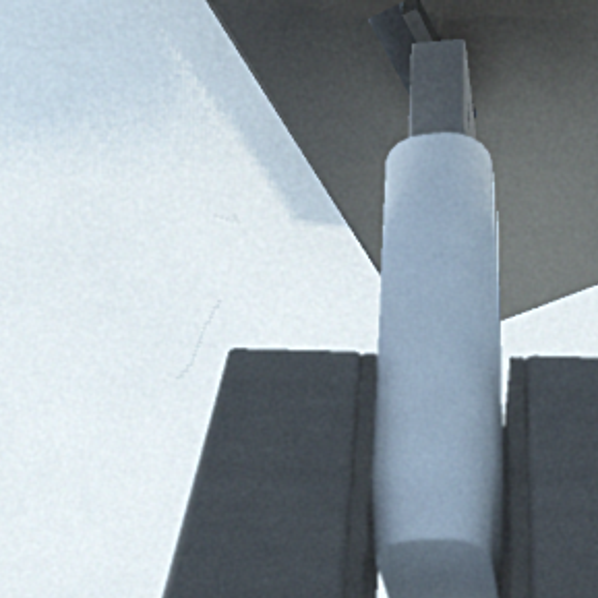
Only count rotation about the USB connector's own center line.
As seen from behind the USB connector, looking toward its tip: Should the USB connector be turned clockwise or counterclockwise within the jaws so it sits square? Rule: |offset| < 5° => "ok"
Clockwise
